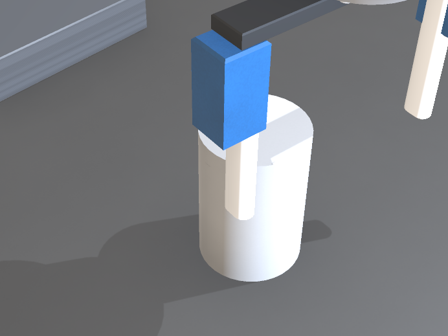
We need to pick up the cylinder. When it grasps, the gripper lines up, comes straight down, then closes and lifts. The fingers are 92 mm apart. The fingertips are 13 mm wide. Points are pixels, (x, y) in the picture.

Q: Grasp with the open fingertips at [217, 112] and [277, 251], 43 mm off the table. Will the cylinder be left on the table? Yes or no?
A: No
